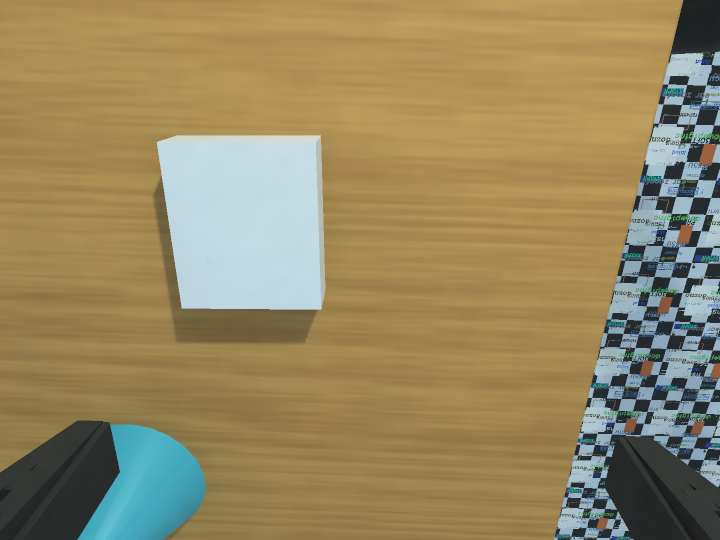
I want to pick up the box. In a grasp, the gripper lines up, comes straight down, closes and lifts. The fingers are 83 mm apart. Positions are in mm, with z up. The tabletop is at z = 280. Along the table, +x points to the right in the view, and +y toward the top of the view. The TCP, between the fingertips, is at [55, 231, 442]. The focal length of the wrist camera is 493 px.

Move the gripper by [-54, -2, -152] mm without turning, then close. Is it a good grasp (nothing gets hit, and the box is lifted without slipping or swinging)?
Yes.

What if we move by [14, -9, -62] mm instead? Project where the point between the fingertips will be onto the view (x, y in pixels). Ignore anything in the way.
[414, 327]
